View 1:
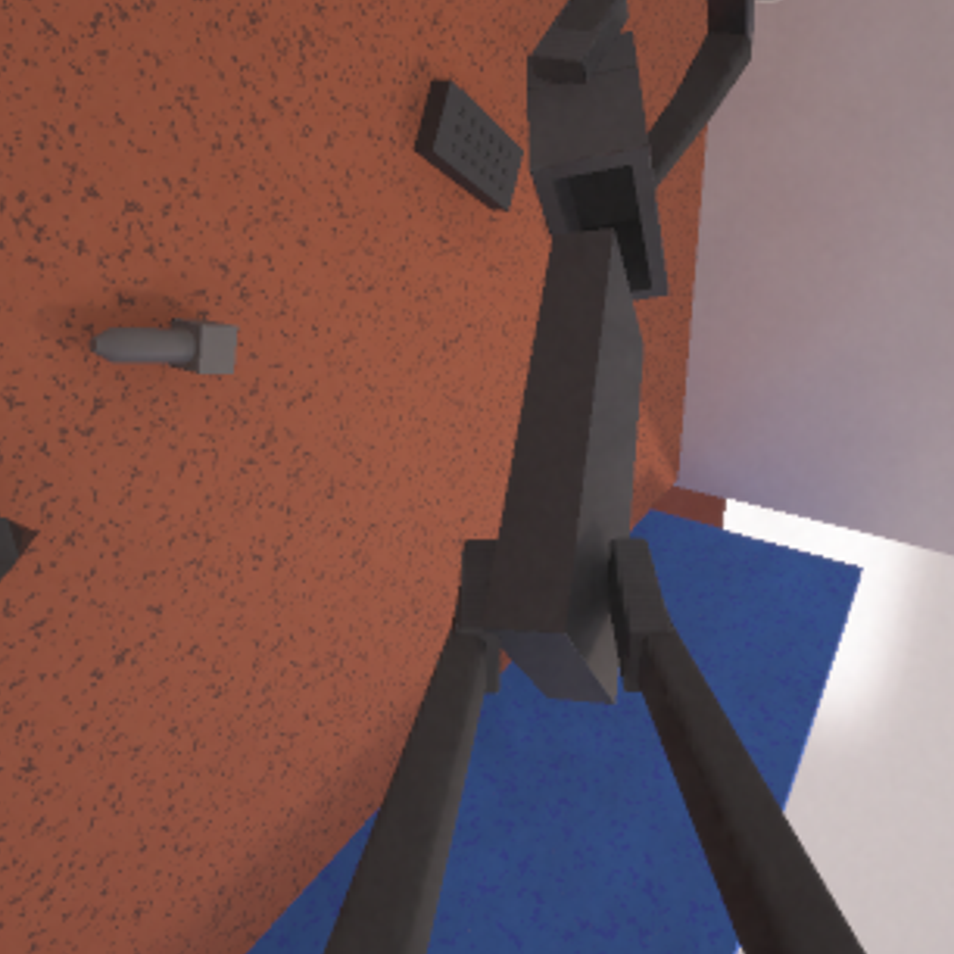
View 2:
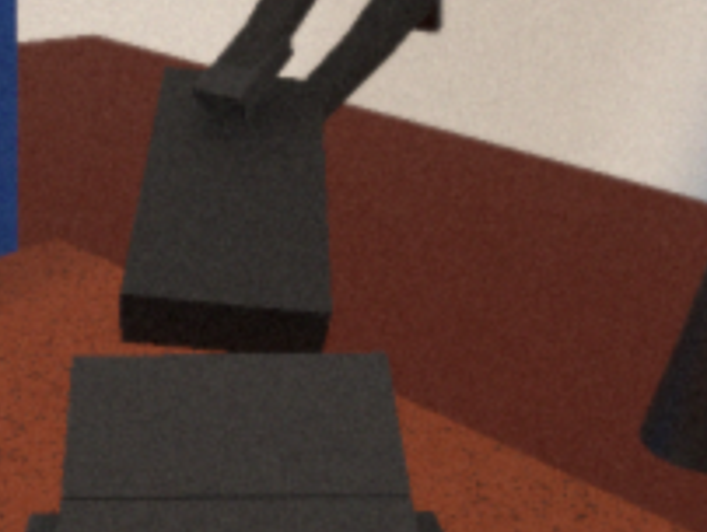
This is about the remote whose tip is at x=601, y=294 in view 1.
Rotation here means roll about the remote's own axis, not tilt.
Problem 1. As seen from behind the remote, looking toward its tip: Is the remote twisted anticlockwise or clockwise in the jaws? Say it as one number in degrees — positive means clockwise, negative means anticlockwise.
-17.0
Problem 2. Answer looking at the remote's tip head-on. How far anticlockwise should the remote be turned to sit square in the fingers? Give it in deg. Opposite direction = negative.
+17.0
